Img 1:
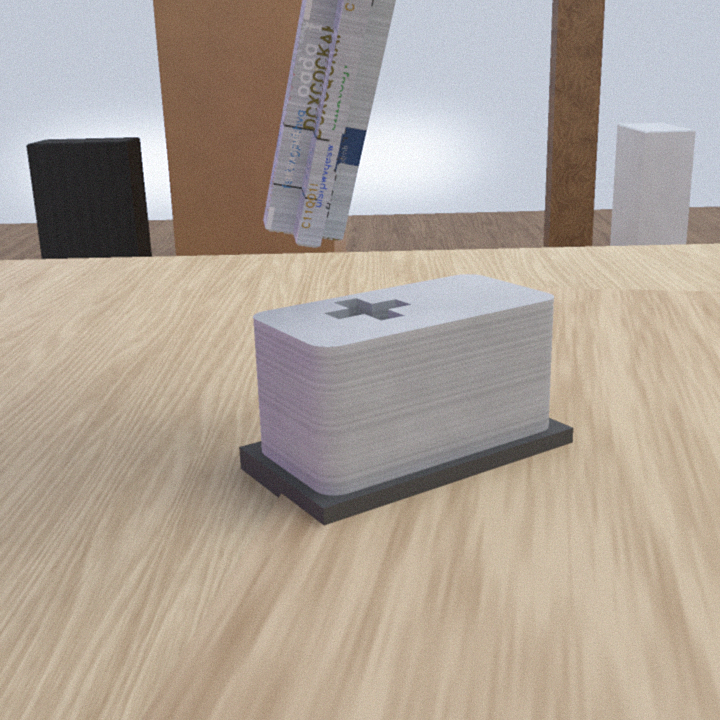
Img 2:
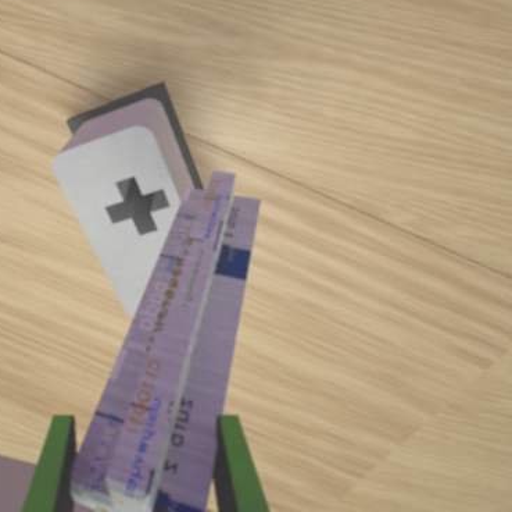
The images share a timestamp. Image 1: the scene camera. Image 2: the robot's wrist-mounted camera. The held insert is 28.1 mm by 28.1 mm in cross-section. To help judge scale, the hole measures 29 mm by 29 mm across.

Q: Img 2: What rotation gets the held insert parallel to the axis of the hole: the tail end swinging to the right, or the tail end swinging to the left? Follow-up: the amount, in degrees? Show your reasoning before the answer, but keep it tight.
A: Tip at x=223, y=200
50 mm back along its center line: x=193, y=302
If it were straight, that would be at x=231, y=282
The difference has a component of 33.2 px to the left
At about 3.5 px/mm, that's 33.2 / 3.5 = 9.5 mm
Its tail end leans asin(9.5 / 50) = 11° that way, so its tip points to the right
Answer: Right, 11°

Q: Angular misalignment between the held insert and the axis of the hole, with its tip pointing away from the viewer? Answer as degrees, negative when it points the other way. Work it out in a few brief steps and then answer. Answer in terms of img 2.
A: Tip at x=223, y=200
50 mm back along its center line: x=193, y=302
If it were straight, that would be at x=231, y=282
The difference has a component of 30.2 px away from the viewer
At about 2.79 px/mm, that's 30.2 / 2.79 = 10.8 mm
Its tail end leans asin(10.8 / 50) = 12° that way, so its tip points toward the viewer
Answer: -12

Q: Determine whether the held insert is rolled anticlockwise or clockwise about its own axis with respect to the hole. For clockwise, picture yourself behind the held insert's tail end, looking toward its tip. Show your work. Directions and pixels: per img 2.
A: Across its tip, its midline runs from x=190, y=194 to x=257, y=205
Matched to the hole, that would run from x=192, y=204 to x=255, y=195
So it's rolled about 22° clockwise
Answer: Clockwise

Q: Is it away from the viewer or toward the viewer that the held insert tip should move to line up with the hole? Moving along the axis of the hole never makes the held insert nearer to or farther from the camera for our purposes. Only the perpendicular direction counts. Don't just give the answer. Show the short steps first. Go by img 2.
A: Img 2: tip at x=223, y=200, hole at x=137, y=206
Img 1: tip at x=302, y=232, hole at x=368, y=308
Let g be the gap along the axis, d the offset away from img 2's camera, and s the offset to the right in img 2
s ≈ 35.3 mm
In img 2 it looks -11.7 mm out along the axis: 0.49 g + 0.86 d - 0.16 s = -11.7
In img 1 it looks 27.9 mm out along the axis: 0.97 g + 0.03 d + 0.26 s = 27.9
Solving: g = 19.9 mm, d = -18.4 mm
Answer: Away
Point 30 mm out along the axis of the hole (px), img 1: x=365, y=218
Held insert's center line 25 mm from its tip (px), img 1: x=315, y=165
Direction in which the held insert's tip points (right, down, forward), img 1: [-0.21, 0.86, 0.45]
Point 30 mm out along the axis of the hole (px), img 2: x=126, y=243
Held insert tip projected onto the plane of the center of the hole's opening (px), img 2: x=220, y=178
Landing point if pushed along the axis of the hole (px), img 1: x=305, y=287
